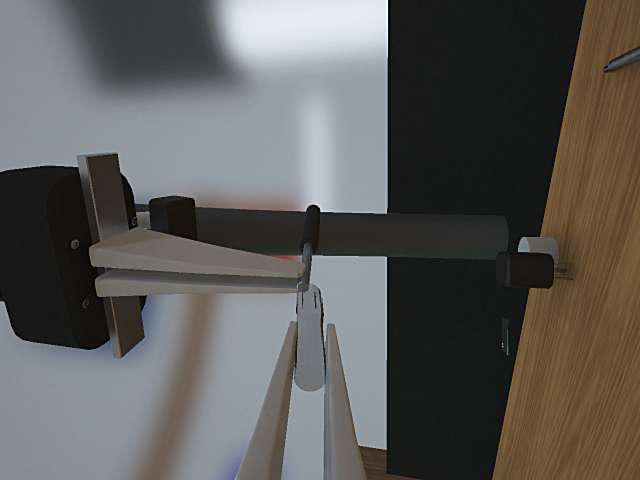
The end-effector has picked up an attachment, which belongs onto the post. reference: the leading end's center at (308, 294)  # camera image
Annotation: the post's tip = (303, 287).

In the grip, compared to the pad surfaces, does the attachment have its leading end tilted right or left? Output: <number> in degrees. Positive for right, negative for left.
-3
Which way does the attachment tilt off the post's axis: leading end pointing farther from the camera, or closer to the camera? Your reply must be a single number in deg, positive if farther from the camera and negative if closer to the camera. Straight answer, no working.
+2
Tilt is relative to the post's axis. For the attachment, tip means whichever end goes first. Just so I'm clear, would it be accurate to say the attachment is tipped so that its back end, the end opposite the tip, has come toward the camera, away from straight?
Yes
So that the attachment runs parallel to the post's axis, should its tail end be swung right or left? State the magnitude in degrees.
Left, 3°
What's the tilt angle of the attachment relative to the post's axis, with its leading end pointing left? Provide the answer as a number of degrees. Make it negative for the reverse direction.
+3
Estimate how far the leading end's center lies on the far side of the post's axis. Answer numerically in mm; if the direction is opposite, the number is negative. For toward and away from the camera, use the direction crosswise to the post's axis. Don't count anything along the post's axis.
+0.4
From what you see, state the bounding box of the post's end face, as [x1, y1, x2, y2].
[297, 282, 308, 291]
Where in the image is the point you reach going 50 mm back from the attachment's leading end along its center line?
(310, 358)
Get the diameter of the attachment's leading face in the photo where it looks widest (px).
24 px
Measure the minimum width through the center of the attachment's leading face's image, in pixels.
22 px
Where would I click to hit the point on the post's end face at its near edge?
(303, 282)
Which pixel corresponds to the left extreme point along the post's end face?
(297, 286)
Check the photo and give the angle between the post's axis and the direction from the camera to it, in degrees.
27°
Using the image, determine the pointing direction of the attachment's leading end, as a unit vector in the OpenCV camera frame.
[-0.06, -0.28, 0.96]
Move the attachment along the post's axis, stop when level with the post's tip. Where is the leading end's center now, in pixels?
(309, 288)
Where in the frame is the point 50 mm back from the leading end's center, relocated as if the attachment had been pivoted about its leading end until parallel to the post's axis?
(302, 361)
